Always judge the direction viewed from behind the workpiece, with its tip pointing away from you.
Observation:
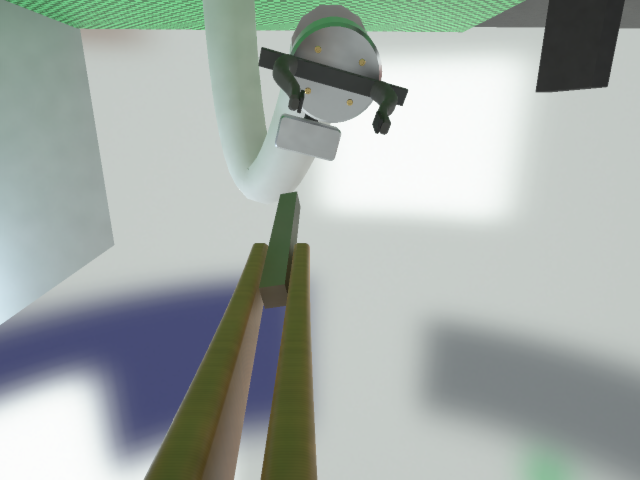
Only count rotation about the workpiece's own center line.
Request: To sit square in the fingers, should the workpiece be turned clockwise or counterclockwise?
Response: Clockwise
